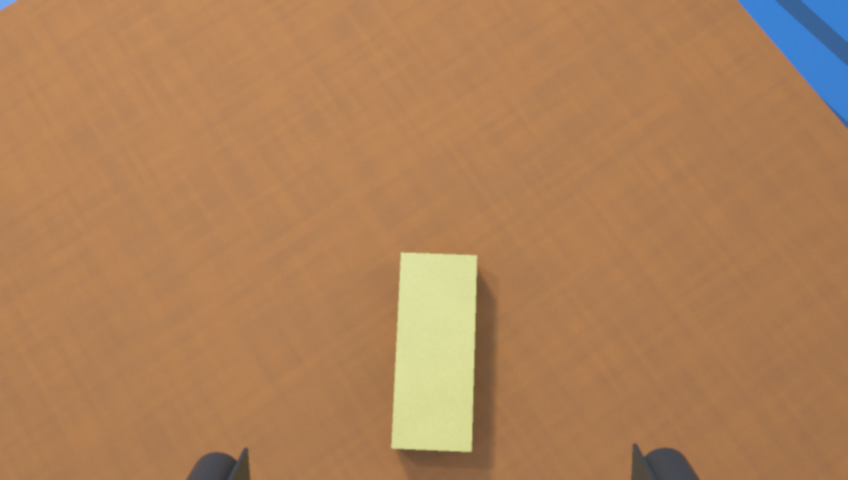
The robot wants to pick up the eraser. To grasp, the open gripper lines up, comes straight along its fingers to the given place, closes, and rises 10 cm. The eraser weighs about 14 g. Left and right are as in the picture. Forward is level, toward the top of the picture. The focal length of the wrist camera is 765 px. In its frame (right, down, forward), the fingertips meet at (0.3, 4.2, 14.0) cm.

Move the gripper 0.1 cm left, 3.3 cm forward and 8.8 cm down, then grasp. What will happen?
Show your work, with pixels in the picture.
Open fingertips: (321, 338) and (551, 335)
Their height above the table: 1.0 cm
Way in: clear.
The fingers overlap it by 0.5 cm from their tips.
Width at the pads: 2.3 cm
Once gripped, the pads press on it head-on.
Weight: about 14 g
Center of mass: (435, 350)
The pads can hold that.
Answer: It's held firmly, and lifts cleanly.
